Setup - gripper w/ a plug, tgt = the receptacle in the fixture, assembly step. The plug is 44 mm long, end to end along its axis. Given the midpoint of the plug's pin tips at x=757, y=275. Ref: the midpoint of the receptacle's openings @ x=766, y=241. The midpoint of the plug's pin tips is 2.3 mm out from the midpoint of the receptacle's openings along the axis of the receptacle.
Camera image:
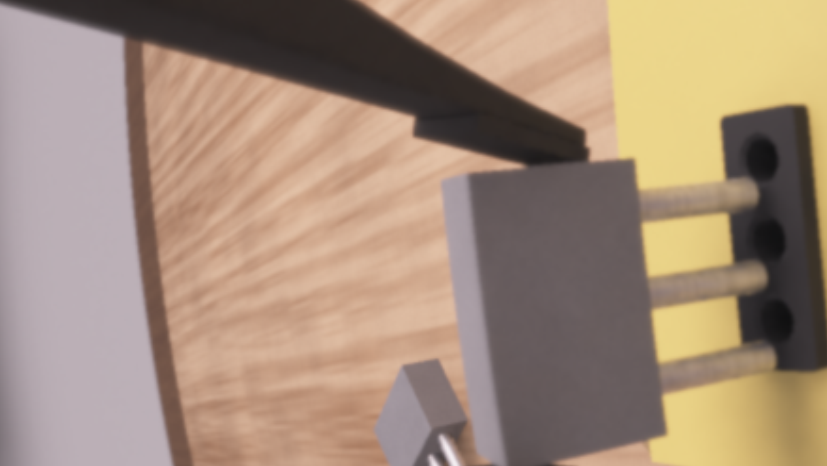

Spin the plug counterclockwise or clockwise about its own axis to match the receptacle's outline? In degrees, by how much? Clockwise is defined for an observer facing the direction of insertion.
Counterclockwise, 1°

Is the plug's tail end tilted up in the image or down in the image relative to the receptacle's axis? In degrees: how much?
0°

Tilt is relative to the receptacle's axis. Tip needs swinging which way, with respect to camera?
Away from the camera.

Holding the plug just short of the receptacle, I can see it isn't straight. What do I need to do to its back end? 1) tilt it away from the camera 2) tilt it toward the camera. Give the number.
2

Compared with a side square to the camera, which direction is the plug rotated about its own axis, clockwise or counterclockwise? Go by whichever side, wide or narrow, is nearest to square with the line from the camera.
Clockwise
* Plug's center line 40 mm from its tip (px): x=497, y=318
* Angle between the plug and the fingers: 36°
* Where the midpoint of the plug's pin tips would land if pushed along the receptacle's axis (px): x=768, y=274
